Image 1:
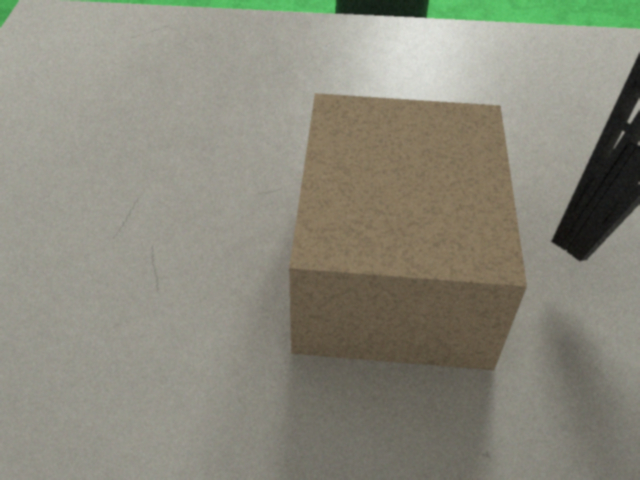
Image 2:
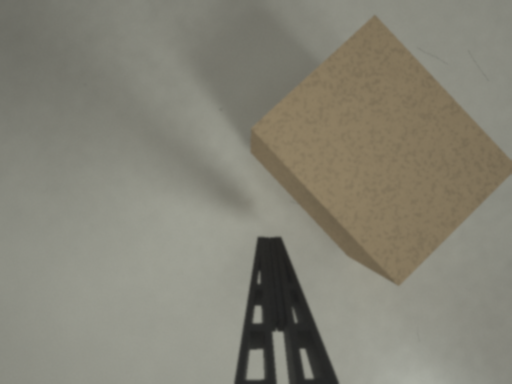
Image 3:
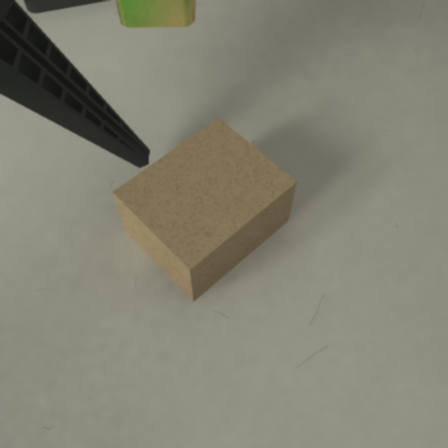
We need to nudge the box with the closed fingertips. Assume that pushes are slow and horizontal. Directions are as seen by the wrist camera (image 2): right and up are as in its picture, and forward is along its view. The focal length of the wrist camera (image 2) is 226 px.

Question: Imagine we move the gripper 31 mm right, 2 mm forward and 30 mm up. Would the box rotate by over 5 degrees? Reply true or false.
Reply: false
